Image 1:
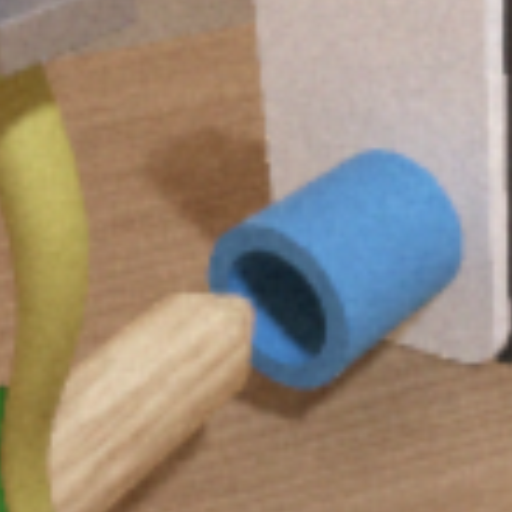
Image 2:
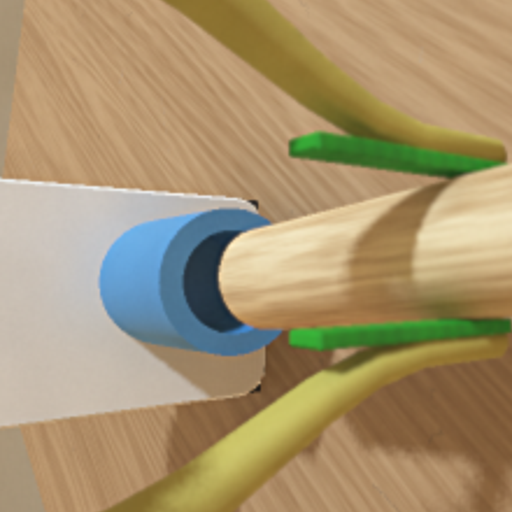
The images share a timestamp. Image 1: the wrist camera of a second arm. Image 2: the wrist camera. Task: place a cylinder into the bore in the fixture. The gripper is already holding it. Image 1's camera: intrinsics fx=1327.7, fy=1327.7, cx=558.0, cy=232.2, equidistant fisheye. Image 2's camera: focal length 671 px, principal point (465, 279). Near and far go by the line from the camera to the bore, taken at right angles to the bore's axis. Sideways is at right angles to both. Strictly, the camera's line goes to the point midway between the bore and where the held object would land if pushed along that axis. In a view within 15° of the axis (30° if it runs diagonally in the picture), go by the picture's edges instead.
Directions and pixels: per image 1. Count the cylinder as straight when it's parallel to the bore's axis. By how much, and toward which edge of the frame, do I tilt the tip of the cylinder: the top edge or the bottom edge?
4° toward the bottom edge
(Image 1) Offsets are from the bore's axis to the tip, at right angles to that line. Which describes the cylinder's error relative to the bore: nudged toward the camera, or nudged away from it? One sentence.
It's nudged toward the camera.
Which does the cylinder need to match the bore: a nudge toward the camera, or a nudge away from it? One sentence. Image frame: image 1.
It needs a nudge away from the camera.
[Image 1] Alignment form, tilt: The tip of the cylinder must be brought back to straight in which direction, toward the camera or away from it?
The tip must be brought back 2° toward the camera.
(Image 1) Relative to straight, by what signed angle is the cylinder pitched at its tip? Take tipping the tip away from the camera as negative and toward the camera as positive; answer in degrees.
-2°
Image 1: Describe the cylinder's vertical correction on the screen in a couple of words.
Move it down
